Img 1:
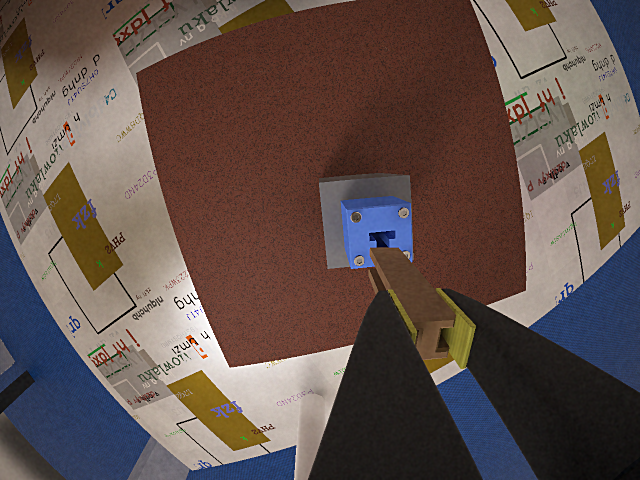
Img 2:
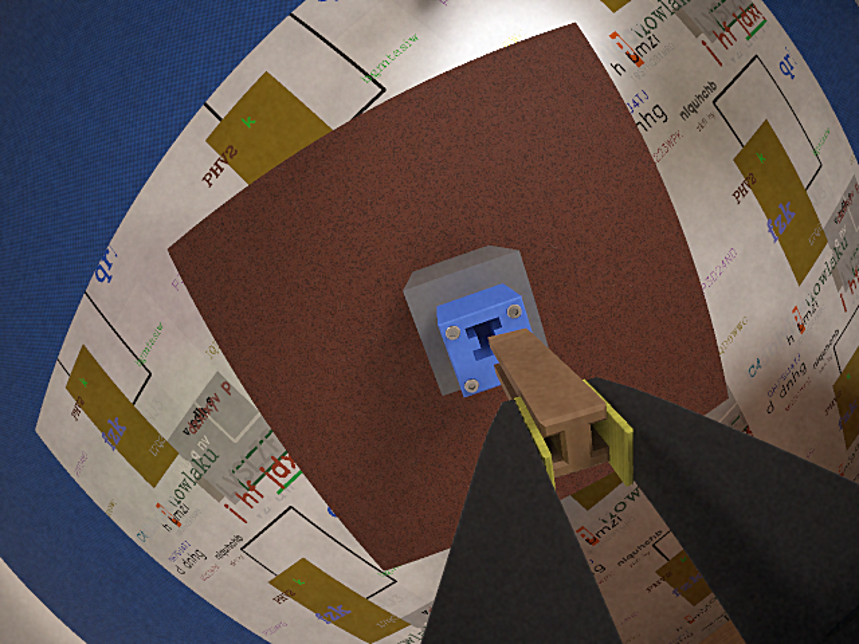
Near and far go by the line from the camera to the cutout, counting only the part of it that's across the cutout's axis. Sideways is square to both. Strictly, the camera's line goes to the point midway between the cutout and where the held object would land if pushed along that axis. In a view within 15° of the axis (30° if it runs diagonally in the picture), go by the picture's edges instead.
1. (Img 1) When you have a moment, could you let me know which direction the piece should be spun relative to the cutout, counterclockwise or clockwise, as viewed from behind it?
Counterclockwise
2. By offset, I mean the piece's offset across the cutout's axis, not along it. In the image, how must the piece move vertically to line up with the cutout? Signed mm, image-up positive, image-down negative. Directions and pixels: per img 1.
+1.7 mm
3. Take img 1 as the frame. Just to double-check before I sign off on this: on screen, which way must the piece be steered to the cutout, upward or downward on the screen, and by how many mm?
Upward, 1.7 mm
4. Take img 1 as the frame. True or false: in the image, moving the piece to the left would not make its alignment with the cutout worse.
False
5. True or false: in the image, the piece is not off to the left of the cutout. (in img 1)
False
